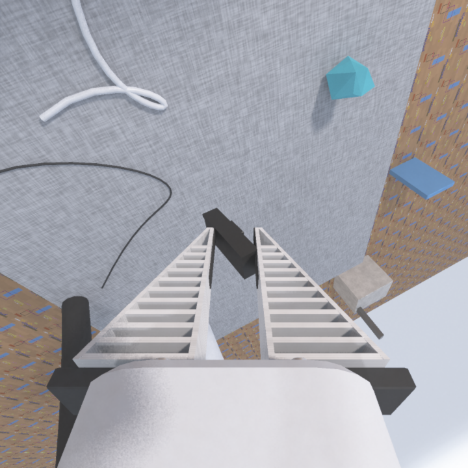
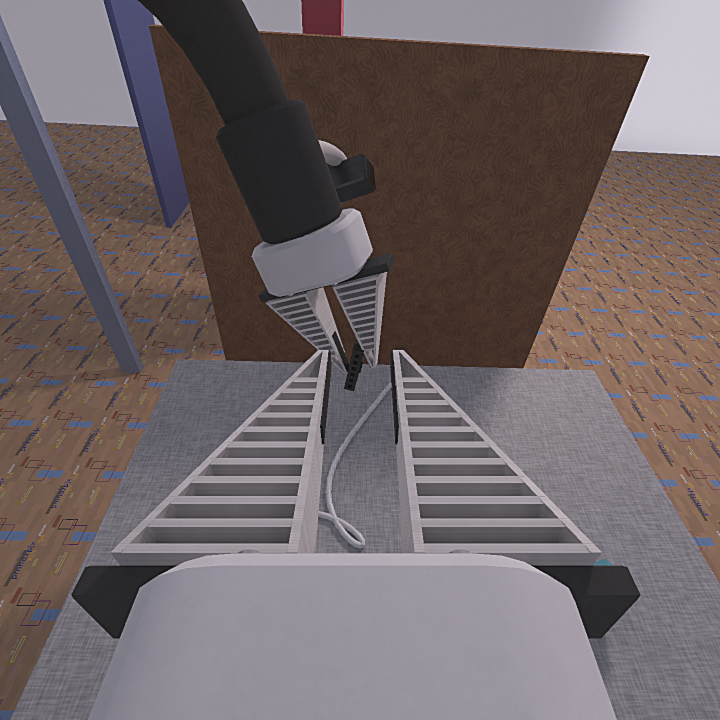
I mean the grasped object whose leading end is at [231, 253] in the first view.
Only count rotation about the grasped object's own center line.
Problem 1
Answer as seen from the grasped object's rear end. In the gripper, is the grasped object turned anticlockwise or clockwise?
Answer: Anticlockwise
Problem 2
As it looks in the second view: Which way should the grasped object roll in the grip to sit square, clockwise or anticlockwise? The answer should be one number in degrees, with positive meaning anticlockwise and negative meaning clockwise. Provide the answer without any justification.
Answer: 31
